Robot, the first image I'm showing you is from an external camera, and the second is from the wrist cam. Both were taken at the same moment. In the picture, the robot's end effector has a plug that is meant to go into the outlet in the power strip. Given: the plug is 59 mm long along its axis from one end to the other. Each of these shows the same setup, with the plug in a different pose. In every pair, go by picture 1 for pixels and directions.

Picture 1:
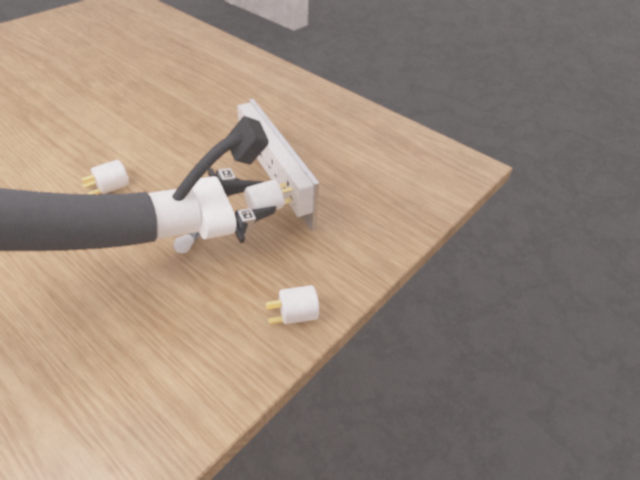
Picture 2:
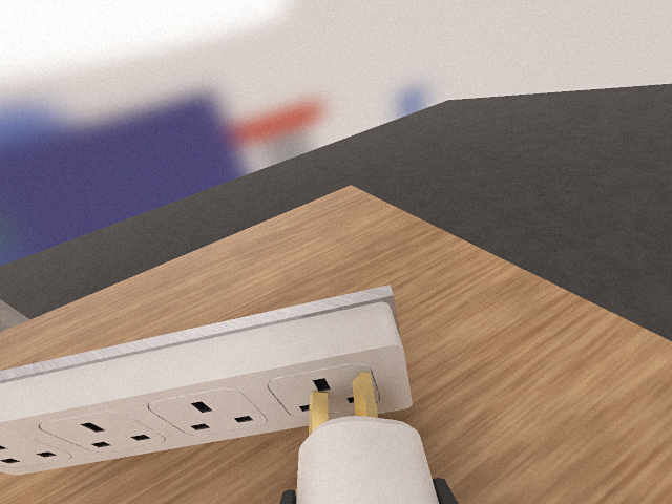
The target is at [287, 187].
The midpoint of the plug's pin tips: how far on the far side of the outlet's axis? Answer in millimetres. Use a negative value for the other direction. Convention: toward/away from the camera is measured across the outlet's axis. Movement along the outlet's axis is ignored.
-13.1
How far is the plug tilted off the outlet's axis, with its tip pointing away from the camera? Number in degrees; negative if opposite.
-1
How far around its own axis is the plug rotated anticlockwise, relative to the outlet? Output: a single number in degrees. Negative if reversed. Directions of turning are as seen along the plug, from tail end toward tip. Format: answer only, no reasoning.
-37
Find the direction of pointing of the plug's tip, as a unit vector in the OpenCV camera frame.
[0.89, -0.31, 0.34]

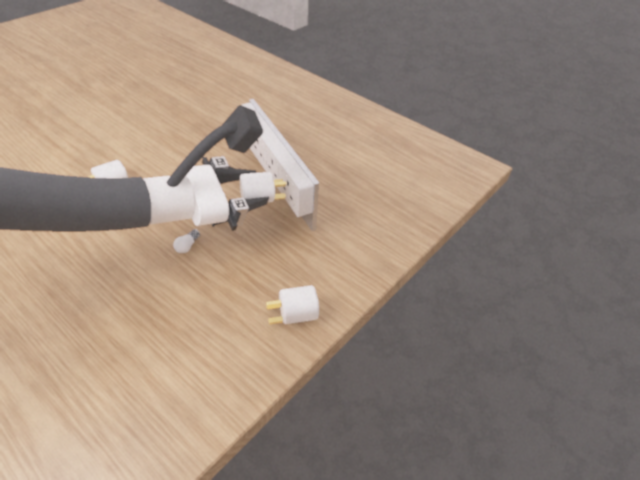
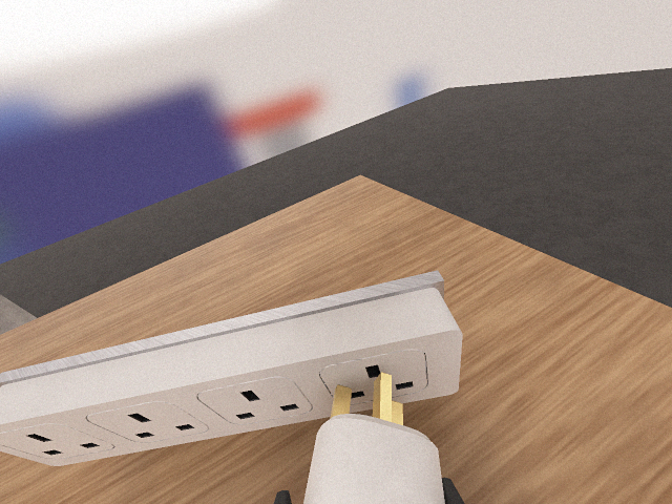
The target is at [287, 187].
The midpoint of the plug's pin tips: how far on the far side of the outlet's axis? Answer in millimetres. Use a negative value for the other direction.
-2.9
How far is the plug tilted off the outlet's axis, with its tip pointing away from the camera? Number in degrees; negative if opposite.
-8
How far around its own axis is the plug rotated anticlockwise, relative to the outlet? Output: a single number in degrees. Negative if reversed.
-28
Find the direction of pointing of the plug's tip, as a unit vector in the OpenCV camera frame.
[0.96, -0.11, 0.24]

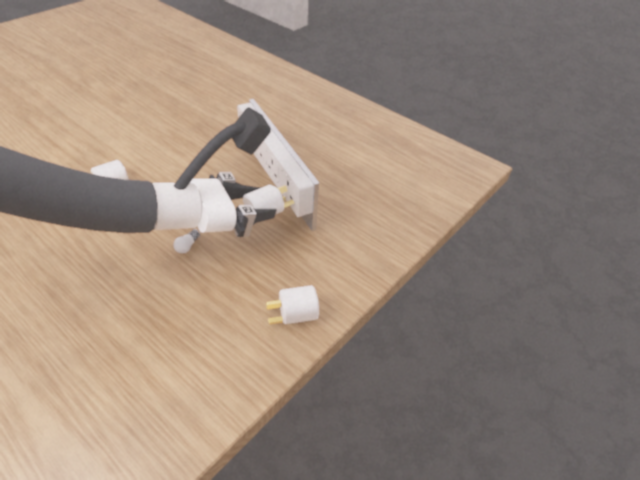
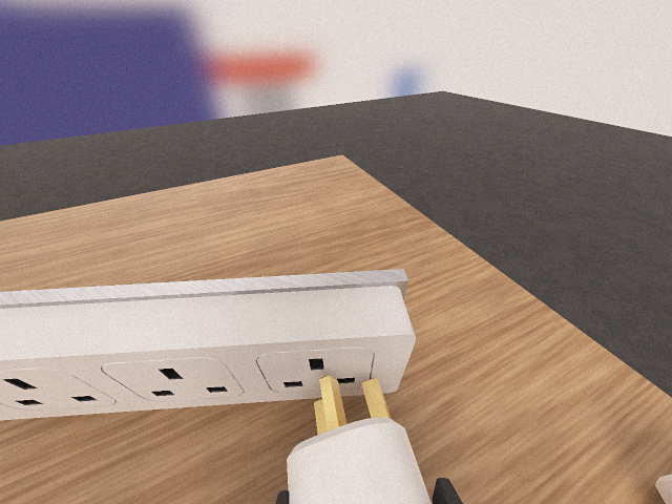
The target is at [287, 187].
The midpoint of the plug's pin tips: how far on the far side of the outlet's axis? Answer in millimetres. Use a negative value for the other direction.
-3.4
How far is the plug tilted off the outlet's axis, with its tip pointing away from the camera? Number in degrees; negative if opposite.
6
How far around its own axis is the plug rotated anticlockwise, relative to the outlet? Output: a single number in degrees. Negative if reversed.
23
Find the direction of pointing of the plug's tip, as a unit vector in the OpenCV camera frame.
[0.81, -0.40, 0.44]

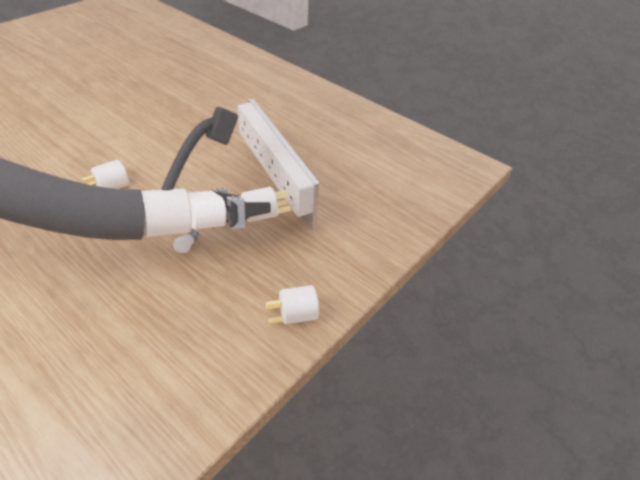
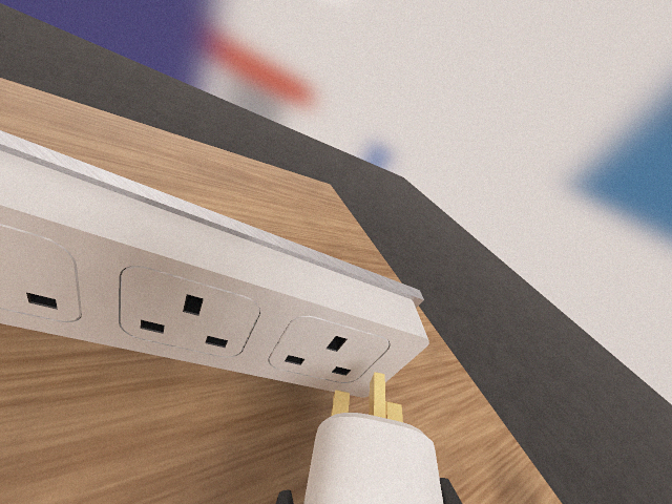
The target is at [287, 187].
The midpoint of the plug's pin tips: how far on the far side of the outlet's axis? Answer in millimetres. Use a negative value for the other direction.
-14.2
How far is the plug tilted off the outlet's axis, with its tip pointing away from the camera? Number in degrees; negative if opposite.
-9
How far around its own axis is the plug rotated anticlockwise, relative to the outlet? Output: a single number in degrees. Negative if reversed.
18
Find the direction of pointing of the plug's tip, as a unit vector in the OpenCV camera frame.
[0.95, -0.22, 0.20]

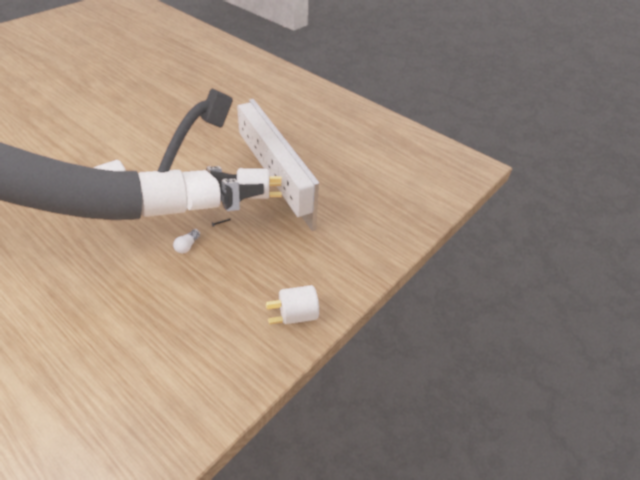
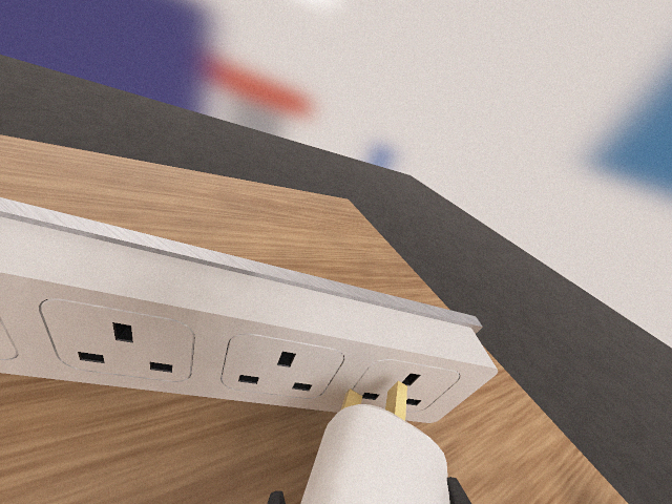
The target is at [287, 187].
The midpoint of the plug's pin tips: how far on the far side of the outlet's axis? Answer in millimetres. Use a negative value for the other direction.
5.5
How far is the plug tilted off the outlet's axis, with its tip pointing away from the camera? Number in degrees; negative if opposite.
-16
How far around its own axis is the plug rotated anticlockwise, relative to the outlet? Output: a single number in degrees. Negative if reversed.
-3
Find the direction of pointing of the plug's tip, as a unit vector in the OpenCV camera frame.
[0.99, -0.01, 0.11]

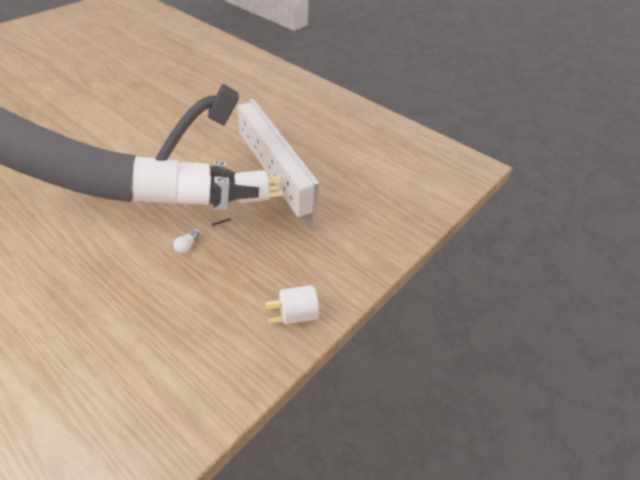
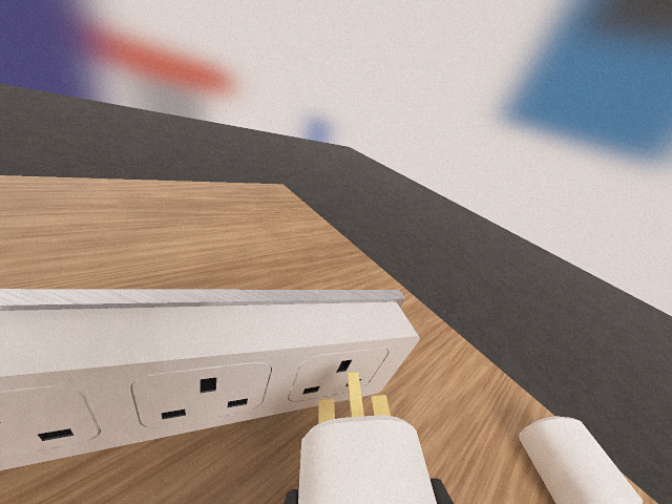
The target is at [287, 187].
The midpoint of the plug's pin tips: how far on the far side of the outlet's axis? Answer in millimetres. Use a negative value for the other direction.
-6.2
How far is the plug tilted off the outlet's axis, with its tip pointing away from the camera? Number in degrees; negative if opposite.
-11
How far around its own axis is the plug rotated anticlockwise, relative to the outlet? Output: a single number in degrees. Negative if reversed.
19
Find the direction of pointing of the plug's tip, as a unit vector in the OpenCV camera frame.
[0.98, -0.12, 0.18]
